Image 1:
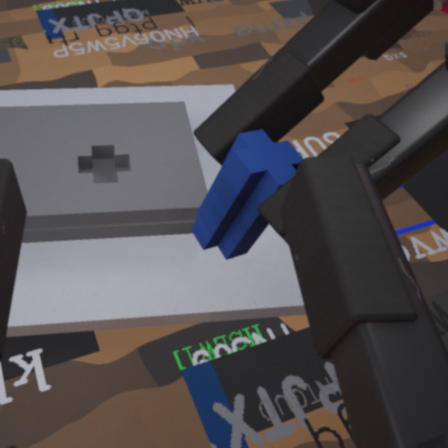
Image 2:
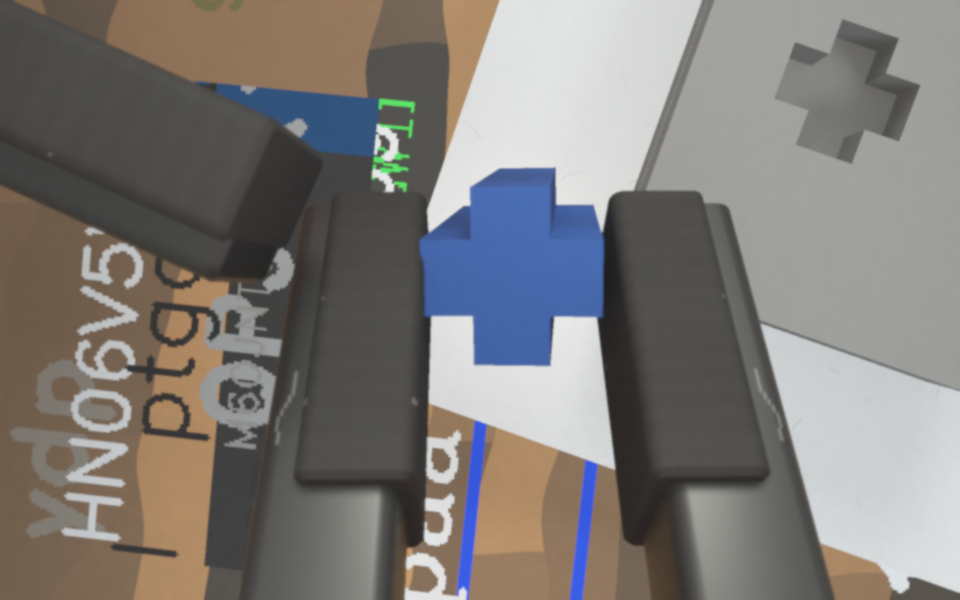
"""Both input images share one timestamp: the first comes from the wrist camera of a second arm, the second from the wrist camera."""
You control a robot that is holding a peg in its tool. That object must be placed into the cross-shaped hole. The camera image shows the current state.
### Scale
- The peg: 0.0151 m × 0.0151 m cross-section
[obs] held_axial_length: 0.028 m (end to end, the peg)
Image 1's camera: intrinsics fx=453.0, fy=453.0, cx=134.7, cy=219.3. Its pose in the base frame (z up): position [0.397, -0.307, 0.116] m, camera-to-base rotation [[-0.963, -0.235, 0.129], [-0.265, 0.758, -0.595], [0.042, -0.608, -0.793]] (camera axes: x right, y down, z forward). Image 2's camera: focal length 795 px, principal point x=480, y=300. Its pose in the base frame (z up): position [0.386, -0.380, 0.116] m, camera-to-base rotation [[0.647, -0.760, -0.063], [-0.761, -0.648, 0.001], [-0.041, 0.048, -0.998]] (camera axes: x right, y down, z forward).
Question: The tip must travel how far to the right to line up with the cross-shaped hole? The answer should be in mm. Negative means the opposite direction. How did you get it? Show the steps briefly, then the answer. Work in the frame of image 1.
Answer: Tip at x=221, y=233, cross-shaped hole at x=104, y=163
Gap along the axis ≈ 3.6 mm
Pushed straight in, it lands at x=218, y=241
Its miss has a component of 122.6 px to the right
Scale that way ≈ 3.58 px/mm
Offset = 122.6 / 3.58 = 34.2 mm
=> -34.2

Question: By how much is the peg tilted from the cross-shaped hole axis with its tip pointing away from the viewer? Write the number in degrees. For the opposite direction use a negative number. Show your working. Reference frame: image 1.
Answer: Tip at x=221, y=233
20 mm back along its center line: x=254, y=181
If it were straight, that would be at x=238, y=180
The difference has a component of 2.1 px away from the viewer
At about 3.3 px/mm, that's 2.1 / 3.3 = 0.6 mm
Its back end leans asin(0.6 / 20) = 2° that way, so its tip points toward the viewer
=> -2

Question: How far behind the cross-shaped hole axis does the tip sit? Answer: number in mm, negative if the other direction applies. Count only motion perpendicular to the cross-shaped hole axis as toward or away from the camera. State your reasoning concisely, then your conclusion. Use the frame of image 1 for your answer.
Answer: Image 1: tip at x=221, y=233, cross-shaped hole at x=104, y=163
Image 2: tip at x=528, y=233, cross-shaped hole at x=847, y=91
Let g be the gap along the axis, d the offset away from image 1's camera, and s the offset to the right in image 1
s ≈ 34.3 mm
In image 1 it looks -18.0 mm out along the axis: 0.7 g + 0.7 d - 0.13 s = -18.0
In image 2 it looks -2.2 mm across the axis (down is positive): 0.86 d + 0.51 s = -2.2
Solving: g = 3.6 mm, d = -22.9 mm
=> -22.9

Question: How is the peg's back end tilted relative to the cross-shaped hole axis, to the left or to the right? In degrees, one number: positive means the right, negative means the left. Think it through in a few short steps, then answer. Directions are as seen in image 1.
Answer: Tip at x=221, y=233
20 mm back along its center line: x=254, y=181
If it were straight, that would be at x=238, y=180
The difference has a component of 16.4 px to the right
At about 4.54 px/mm, that's 16.4 / 4.54 = 3.6 mm
Its back end leans asin(3.6 / 20) = 10° that way, so its tip points to the left
=> 10

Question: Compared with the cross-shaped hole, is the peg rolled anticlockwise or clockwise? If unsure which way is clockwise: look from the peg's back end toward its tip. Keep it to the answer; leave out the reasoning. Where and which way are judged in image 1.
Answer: anticlockwise

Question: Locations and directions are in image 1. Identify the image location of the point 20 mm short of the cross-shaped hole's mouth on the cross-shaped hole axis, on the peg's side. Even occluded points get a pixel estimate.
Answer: x=103, y=109

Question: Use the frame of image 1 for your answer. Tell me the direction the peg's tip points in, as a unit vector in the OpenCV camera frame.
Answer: [-0.22, 0.60, 0.77]

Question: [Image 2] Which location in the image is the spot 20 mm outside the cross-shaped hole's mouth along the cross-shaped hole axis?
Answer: x=936, y=46

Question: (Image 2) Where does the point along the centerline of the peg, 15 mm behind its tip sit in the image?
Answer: x=520, y=253

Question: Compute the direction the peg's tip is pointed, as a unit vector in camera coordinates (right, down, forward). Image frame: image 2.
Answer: [0.11, -0.22, 0.97]

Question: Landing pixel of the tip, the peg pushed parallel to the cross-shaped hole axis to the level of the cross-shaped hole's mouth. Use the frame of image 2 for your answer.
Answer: x=527, y=234

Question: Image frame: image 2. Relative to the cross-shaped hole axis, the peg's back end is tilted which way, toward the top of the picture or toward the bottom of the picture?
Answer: down

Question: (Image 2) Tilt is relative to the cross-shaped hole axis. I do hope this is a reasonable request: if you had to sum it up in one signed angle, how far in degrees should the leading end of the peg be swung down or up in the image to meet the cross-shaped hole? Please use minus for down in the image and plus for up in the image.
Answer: -10°
